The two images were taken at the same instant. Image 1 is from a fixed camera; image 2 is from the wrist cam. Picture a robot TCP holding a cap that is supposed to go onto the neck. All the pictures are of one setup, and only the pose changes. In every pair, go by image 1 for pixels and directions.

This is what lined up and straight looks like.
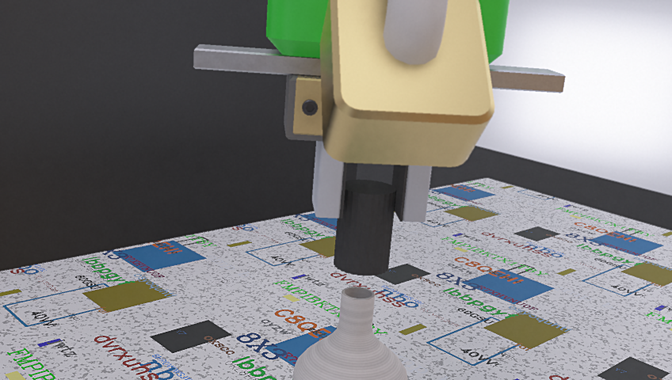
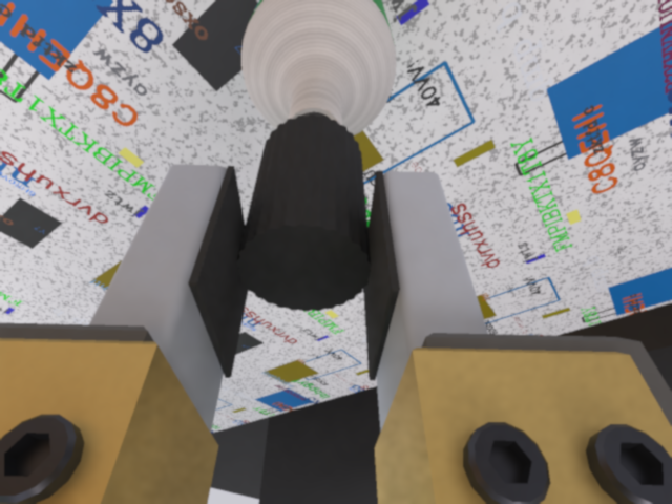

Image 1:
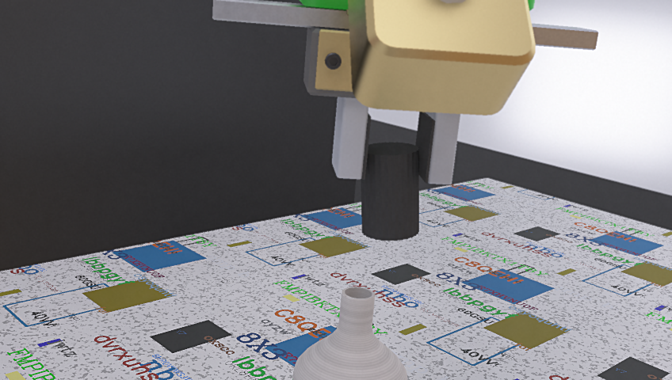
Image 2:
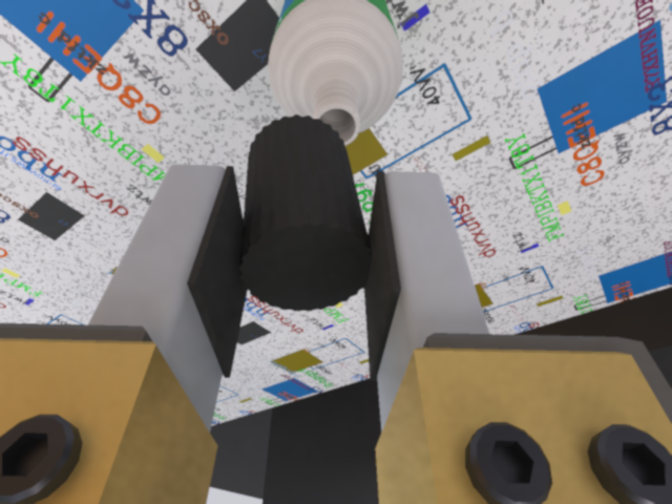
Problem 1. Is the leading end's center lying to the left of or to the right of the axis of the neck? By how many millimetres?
right, 9 mm
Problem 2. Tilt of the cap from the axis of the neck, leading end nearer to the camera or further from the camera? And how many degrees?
further, 1 deg
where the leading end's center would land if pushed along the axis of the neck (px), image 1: x=383, y=301
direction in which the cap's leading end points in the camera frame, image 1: [0.03, 0.96, 0.28]

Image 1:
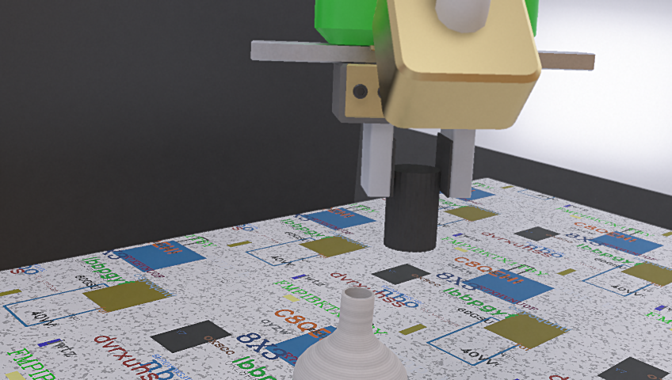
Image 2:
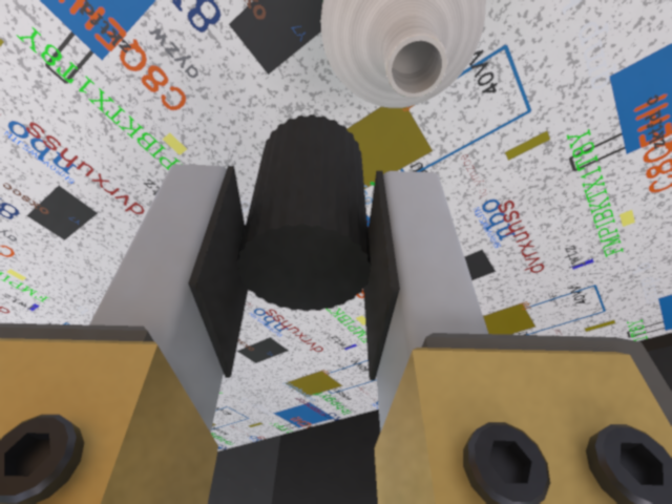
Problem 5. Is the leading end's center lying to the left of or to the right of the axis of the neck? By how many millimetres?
right, 16 mm
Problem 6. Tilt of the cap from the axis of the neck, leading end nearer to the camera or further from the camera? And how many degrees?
nearer, 3 deg
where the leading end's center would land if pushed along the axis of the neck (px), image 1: x=405, y=280
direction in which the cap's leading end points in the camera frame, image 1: [-0.04, 0.98, 0.21]

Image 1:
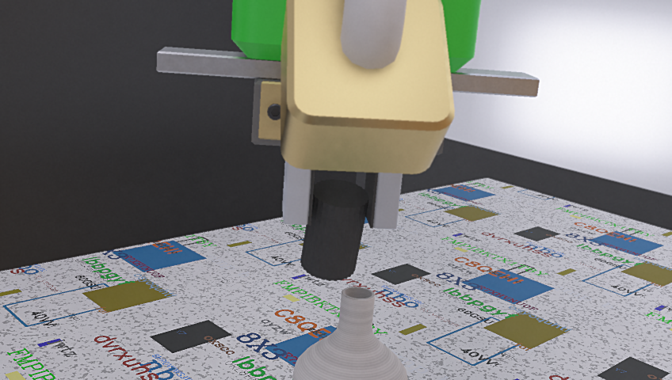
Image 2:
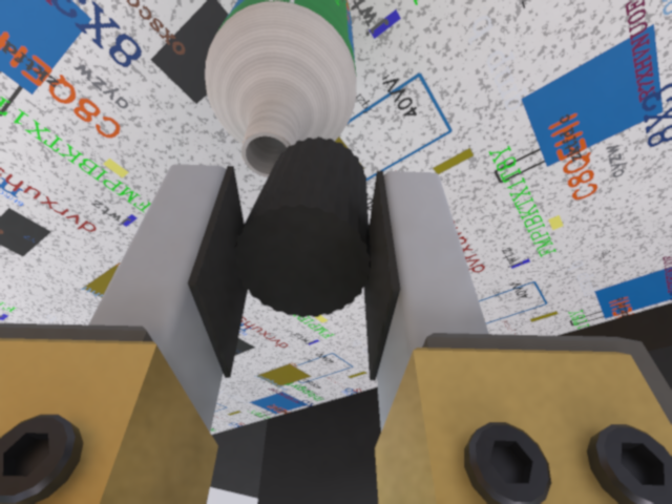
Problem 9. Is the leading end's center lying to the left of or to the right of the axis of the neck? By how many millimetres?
left, 11 mm
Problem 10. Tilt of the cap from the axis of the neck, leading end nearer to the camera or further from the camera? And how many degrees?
further, 13 deg
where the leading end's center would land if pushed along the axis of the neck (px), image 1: x=325, y=292
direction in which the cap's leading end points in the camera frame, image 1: [-0.15, 0.87, 0.47]
